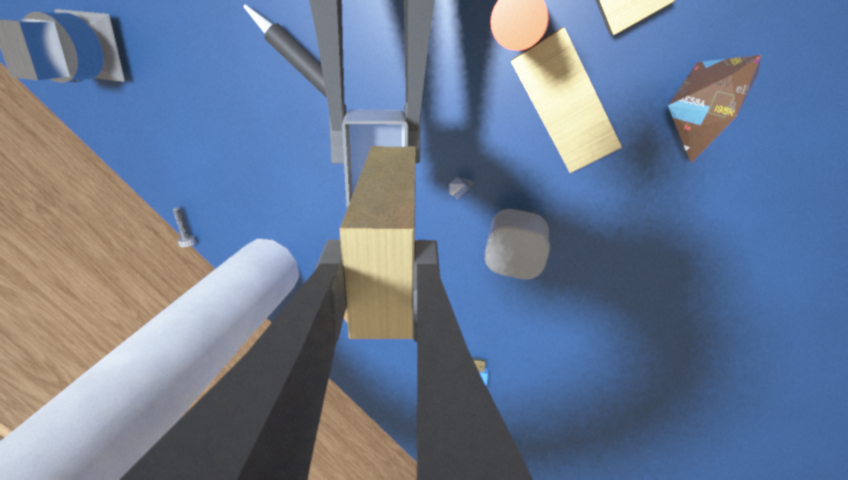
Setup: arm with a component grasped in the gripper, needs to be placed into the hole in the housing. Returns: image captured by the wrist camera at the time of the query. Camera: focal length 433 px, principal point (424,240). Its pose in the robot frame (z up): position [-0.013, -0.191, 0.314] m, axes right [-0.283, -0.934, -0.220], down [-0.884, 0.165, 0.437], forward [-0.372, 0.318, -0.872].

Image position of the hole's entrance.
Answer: (376,171)
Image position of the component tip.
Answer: (394,185)
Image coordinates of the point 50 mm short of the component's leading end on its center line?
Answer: (386,234)
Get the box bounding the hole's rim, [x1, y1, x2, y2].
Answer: [344, 123, 404, 214]
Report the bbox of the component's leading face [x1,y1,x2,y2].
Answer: [372, 147, 414, 220]
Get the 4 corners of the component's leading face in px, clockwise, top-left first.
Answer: (372,147), (414,147), (414,220), (375,220)
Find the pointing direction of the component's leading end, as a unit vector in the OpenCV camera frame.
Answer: [-0.01, -0.45, 0.90]
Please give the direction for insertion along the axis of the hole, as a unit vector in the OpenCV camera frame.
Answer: [-0.09, -0.45, 0.89]
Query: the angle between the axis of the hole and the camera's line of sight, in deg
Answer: 17°
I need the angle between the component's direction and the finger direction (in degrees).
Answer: 0°
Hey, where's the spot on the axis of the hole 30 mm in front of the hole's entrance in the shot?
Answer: (375,194)
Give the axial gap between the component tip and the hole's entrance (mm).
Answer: 6.6 mm
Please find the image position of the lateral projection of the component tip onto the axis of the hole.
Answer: (376,175)
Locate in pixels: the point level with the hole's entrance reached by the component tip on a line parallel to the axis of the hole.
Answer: (393,180)
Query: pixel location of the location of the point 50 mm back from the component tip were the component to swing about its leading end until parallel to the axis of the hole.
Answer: (398,234)
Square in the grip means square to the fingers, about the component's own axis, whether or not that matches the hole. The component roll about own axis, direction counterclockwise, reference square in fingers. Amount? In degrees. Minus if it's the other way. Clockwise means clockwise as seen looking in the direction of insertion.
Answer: 0
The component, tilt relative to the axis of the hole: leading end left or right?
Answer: Right
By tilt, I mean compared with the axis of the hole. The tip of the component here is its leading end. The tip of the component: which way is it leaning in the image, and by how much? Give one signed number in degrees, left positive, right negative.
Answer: -5°
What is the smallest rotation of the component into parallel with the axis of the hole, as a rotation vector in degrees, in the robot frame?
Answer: [4, -1, 0]
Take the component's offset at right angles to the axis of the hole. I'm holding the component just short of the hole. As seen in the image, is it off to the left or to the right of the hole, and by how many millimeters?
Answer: To the right, 7.7 mm
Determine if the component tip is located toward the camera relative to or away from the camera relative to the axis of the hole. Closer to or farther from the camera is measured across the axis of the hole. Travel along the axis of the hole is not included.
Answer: Away
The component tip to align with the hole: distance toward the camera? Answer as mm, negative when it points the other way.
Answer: 4.5
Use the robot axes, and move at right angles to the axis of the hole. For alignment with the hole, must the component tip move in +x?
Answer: Yes
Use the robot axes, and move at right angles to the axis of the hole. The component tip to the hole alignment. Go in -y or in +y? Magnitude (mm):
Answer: +y, 5.7 mm
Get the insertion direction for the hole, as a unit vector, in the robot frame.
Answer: [0.09, 0.30, -0.95]
